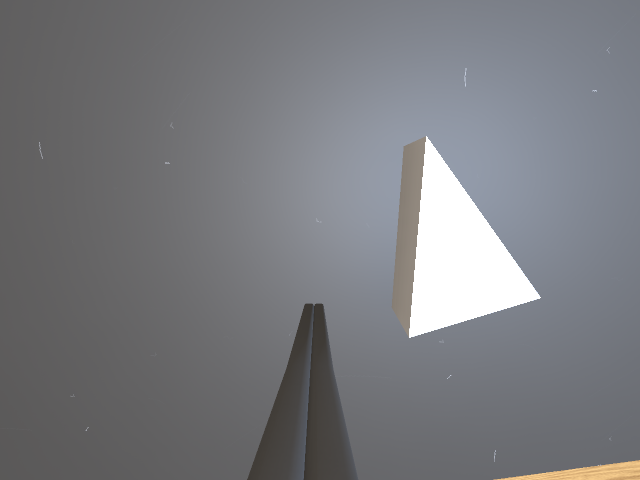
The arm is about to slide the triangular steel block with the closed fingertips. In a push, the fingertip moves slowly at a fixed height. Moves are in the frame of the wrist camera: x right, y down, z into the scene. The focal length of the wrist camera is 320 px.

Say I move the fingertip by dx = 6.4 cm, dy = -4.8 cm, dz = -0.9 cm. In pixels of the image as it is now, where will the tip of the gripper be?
(456, 206)

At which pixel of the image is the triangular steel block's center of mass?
(443, 252)

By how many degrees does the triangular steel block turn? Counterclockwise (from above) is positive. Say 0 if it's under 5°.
-31

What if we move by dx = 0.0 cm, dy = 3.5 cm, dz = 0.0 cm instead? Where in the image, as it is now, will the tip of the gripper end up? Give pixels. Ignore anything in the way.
(314, 382)

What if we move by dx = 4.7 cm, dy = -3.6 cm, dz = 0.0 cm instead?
(414, 233)

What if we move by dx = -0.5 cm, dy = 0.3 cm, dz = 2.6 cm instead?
(305, 304)

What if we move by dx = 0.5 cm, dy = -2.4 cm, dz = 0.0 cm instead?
(324, 258)
